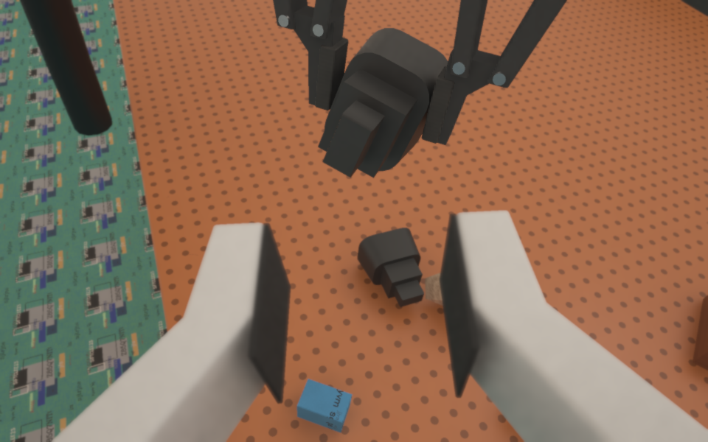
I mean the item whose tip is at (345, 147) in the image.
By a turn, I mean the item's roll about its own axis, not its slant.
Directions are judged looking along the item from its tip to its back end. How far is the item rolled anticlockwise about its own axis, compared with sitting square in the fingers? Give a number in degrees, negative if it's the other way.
-13
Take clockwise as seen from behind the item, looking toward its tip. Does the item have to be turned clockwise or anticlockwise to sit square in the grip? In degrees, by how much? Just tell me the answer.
13° clockwise
